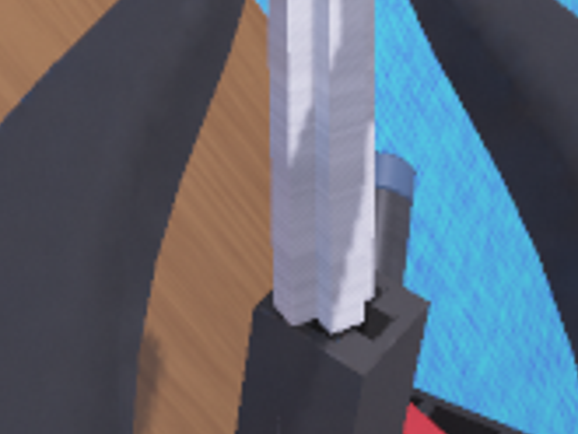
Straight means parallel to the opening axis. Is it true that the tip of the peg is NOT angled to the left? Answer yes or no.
yes
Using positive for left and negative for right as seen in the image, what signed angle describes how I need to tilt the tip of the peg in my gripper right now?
9°
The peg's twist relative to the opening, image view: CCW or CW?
CW
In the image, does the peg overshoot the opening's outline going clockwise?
Yes.
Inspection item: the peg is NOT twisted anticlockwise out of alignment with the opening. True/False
True
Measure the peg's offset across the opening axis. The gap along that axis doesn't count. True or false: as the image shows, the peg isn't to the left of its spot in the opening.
False
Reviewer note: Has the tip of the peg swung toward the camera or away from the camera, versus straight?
The tip has swung 5° toward the camera.
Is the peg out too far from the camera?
No
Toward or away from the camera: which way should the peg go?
Away from the camera
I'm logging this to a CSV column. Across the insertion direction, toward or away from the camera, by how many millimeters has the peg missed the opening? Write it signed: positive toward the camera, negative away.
3
